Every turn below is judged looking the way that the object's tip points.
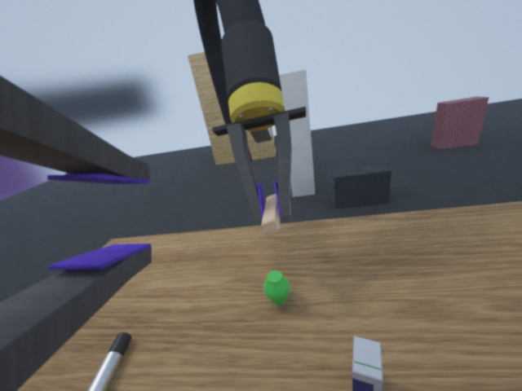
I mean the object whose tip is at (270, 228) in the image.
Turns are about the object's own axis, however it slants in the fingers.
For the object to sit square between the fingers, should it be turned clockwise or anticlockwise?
anticlockwise
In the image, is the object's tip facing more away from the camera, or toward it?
toward
